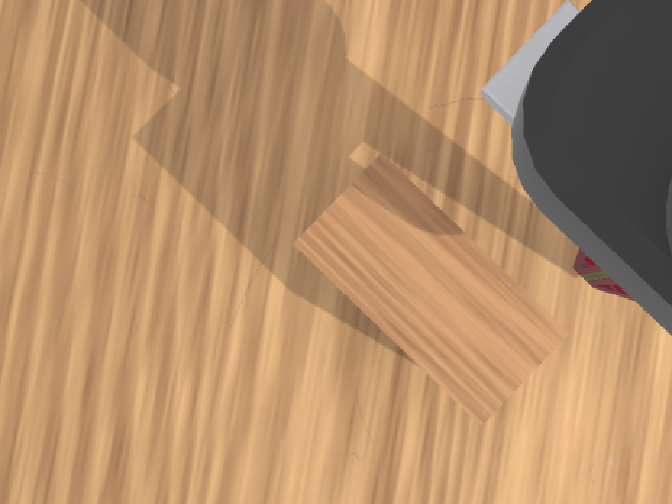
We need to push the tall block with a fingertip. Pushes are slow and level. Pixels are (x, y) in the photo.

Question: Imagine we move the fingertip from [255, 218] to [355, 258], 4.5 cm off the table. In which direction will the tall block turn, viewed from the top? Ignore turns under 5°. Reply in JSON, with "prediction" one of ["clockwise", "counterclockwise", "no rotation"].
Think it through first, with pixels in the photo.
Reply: In the photo, it goes mostly right.
The center of mass is at [431, 290].
The push's line passes through the center of mass.
Pushing right, through the center of mass, slides it with almost no turn.
Answer: {"prediction": "no rotation"}
